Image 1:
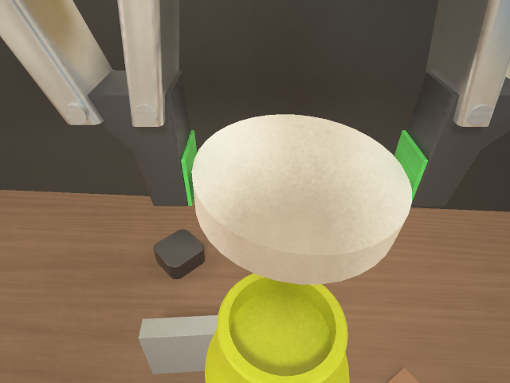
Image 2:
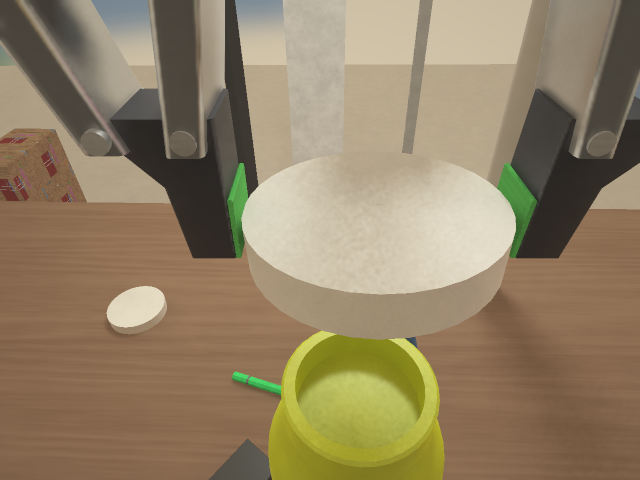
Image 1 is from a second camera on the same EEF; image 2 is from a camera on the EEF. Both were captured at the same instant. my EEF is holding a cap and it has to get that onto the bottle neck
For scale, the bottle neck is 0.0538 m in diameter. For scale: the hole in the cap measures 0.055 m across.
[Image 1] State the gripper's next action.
Tilt the cap's upper end 2° left and 3° farther from the camera, pivoting on its bottom. Shift the cap 1 mm right and 3 mm closer to the camera. Then slide it straight on.
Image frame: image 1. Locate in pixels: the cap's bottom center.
(295, 197)
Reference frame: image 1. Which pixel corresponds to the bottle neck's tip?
(282, 319)
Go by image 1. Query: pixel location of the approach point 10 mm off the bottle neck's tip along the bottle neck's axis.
(283, 305)
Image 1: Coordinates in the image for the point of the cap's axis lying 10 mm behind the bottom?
(299, 171)
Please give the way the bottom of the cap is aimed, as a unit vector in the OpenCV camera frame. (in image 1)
[-0.05, 0.74, 0.67]
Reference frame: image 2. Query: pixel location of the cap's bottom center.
(372, 245)
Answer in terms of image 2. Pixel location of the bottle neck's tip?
(359, 383)
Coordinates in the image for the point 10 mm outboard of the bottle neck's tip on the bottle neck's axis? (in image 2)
(360, 365)
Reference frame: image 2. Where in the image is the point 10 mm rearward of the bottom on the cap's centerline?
(373, 209)
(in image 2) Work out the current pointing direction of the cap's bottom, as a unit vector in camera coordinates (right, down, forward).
[0.05, 0.82, 0.58]
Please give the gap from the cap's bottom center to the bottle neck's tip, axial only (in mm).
63
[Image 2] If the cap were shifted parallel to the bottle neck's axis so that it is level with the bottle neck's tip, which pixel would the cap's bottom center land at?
(360, 390)
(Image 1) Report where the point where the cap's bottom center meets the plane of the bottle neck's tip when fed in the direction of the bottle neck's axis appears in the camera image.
(281, 313)
